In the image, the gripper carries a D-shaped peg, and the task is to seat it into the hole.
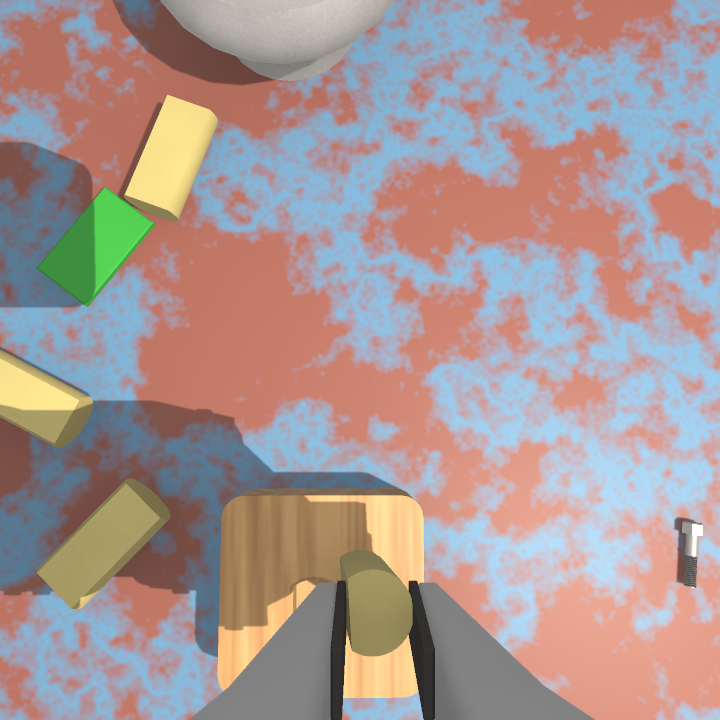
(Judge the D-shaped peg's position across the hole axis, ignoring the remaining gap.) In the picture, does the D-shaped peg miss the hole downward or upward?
It misses upward in the picture.
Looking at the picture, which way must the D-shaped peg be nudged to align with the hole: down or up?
Down
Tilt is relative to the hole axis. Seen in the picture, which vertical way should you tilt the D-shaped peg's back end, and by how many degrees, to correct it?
Down, 3.6°
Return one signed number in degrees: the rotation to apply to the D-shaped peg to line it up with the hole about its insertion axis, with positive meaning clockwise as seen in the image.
3.4
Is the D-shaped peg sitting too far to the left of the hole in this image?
No
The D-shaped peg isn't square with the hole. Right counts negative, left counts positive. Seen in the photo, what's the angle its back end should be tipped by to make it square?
3.6°
